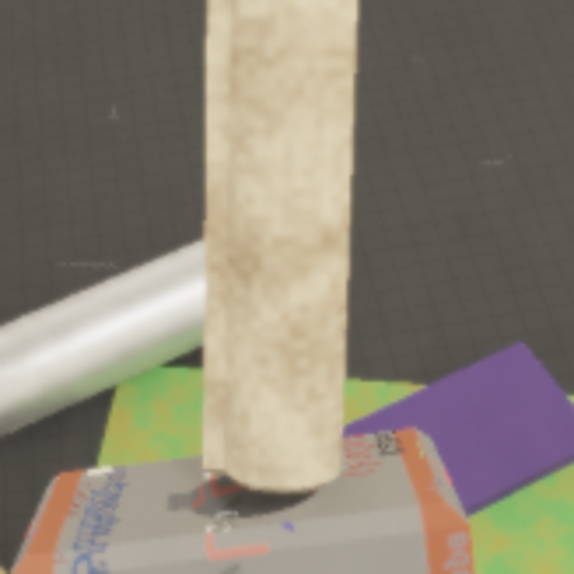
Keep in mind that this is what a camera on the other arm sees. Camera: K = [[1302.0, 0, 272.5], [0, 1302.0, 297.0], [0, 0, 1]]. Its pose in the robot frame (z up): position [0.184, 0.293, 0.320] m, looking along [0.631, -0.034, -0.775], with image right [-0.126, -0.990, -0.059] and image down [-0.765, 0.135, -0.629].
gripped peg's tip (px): [281, 474]
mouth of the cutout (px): [252, 492]
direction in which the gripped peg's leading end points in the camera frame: [-0.02, 0.98, 0.22]
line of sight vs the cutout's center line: 70.0 deg
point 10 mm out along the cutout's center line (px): [239, 400]
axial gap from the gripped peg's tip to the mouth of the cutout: 1 mm
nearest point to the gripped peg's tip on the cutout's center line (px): [250, 483]
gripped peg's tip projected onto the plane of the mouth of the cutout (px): [283, 482]
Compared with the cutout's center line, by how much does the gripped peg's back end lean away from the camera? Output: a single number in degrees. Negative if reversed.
-1.4
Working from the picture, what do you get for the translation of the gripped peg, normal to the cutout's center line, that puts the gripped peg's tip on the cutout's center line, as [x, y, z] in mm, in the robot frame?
[-1.3, 3.4, 1.0]
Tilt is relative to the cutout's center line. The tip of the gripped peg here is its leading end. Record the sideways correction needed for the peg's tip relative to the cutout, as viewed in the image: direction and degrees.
Right, 8.4°
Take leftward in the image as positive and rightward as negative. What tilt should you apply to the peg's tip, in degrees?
-8.4°
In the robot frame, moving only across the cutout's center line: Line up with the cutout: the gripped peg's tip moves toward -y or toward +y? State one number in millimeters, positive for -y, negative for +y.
-3
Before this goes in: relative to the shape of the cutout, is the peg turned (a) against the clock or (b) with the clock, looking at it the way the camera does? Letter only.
b
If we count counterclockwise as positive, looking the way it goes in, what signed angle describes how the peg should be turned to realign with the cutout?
5.4°
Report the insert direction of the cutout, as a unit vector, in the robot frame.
[-0.63, 0.00, -0.78]
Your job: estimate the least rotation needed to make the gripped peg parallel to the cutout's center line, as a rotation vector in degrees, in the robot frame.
[-6, 1, 5]
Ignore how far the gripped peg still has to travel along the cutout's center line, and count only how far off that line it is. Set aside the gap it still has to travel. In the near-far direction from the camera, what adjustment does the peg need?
Move it nearer the camera.
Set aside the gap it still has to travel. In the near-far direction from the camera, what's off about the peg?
It's too far from the camera.
